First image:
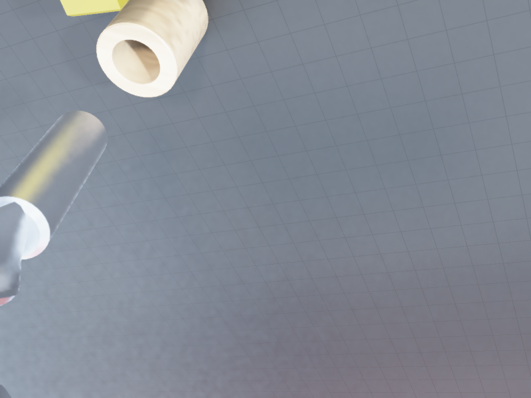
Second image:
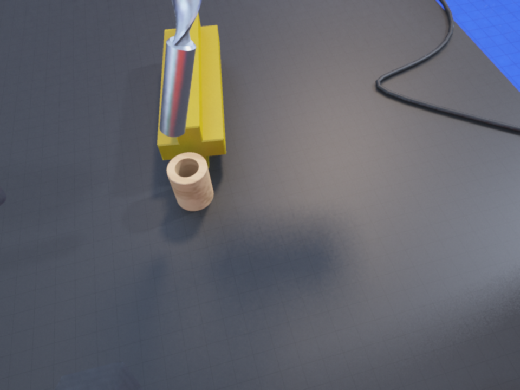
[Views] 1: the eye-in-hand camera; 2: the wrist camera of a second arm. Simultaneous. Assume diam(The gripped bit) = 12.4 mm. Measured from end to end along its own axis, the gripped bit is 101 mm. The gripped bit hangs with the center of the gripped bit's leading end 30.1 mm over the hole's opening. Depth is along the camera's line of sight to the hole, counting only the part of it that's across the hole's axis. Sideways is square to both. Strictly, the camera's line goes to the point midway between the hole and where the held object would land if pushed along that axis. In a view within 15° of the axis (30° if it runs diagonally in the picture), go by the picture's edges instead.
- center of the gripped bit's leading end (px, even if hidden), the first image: (82, 134)
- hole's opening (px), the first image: (136, 62)
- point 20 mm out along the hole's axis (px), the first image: (104, 105)
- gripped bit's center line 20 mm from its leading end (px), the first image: (56, 169)
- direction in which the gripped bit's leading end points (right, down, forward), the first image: [0.01, -0.46, 0.89]
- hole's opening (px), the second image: (186, 167)
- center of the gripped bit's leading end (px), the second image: (172, 131)
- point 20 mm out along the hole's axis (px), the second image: (179, 143)
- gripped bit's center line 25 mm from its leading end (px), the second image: (177, 85)
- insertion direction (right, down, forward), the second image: [0.04, 0.56, 0.83]
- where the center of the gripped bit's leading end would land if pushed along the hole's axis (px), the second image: (183, 169)
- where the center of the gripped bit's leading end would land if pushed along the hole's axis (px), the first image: (131, 65)

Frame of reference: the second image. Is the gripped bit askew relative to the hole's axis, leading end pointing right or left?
left

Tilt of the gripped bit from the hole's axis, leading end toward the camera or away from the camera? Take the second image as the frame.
toward

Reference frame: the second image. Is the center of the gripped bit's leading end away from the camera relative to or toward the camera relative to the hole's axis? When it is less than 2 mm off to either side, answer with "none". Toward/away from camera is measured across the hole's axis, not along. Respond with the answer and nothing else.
none

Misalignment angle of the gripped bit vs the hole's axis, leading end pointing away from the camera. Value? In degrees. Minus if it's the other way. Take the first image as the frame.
21
